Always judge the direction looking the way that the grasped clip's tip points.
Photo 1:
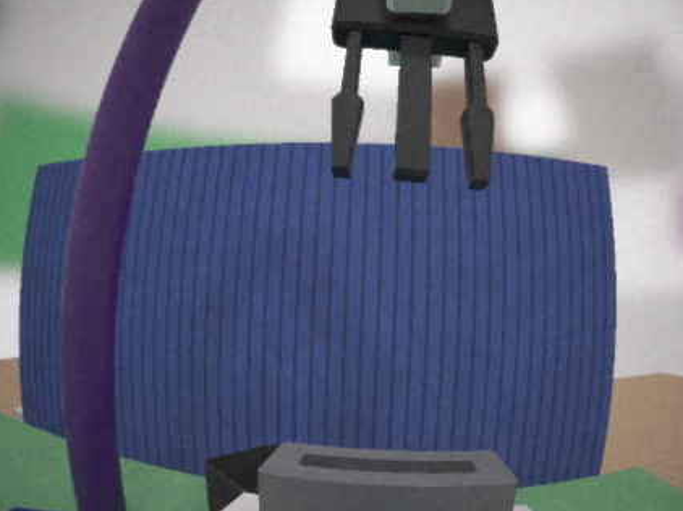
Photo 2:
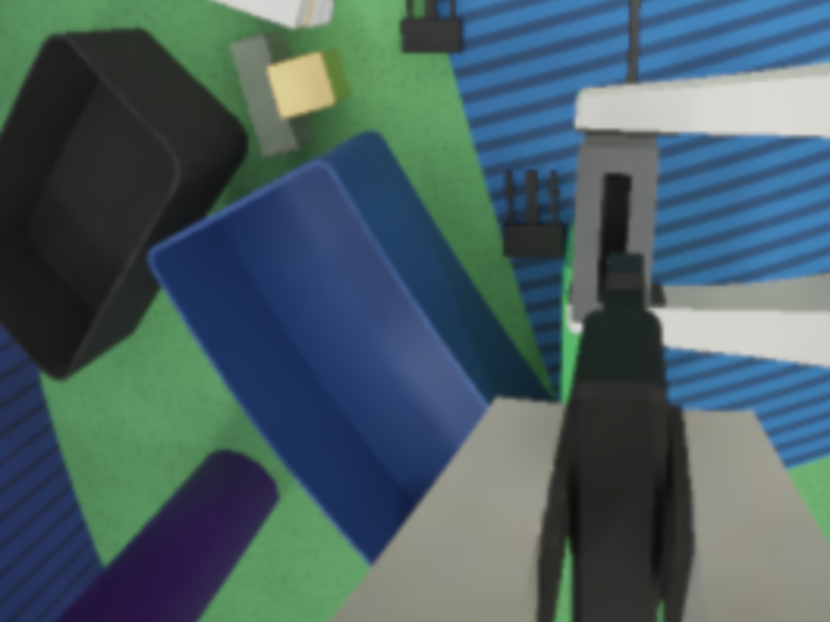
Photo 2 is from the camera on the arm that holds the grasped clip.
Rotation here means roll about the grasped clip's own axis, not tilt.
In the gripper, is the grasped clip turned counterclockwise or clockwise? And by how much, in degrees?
Counterclockwise, 3 deg
